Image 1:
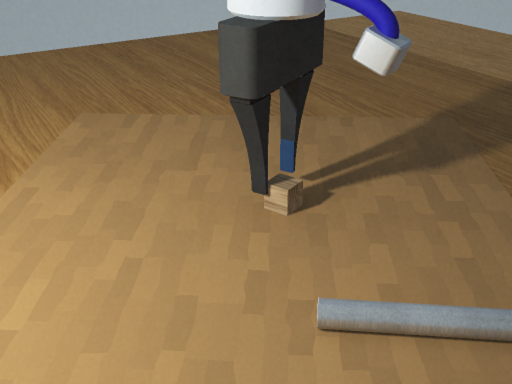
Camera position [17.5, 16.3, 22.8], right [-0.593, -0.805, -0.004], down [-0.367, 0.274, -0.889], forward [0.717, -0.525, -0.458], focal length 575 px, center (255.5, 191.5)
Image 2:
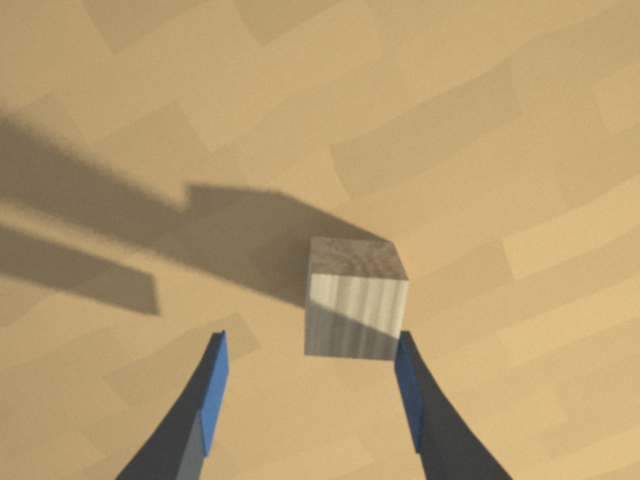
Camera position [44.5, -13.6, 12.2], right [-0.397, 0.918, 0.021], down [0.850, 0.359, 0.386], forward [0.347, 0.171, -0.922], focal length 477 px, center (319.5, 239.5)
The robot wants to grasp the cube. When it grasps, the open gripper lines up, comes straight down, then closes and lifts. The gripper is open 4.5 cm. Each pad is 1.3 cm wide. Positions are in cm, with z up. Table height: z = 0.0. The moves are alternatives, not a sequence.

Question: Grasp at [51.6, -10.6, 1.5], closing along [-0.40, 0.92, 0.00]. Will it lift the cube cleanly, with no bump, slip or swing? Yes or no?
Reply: No

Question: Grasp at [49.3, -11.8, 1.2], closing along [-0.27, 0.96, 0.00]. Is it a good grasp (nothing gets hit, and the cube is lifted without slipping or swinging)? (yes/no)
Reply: no

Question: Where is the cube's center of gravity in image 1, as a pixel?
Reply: [283, 194]
